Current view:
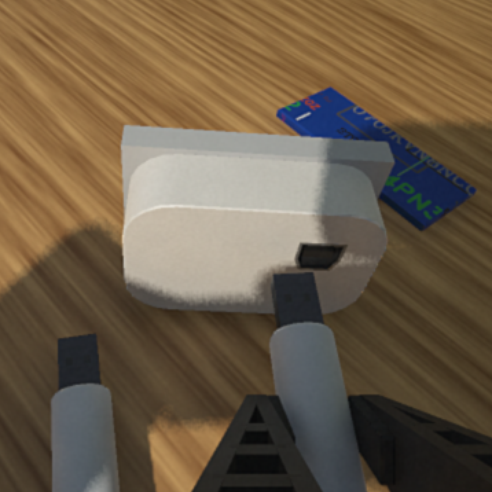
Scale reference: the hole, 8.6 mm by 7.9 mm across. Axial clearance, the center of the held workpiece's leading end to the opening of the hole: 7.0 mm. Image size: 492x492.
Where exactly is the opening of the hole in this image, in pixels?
(318, 257)
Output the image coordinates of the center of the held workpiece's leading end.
(290, 282)
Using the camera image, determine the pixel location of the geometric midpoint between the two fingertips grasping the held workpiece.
(312, 414)
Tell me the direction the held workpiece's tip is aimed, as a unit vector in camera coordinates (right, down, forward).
[-0.05, -0.78, 0.62]
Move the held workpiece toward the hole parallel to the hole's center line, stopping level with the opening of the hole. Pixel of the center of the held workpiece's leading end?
(286, 254)
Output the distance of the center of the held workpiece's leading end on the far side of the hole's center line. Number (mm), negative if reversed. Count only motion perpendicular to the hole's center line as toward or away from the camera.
-2.5
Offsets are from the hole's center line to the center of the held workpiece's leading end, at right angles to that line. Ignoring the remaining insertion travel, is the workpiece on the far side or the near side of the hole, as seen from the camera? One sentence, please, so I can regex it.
It is on the near side.
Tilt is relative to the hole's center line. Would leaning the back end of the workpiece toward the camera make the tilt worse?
No
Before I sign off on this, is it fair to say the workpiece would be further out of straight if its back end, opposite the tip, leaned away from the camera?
Yes
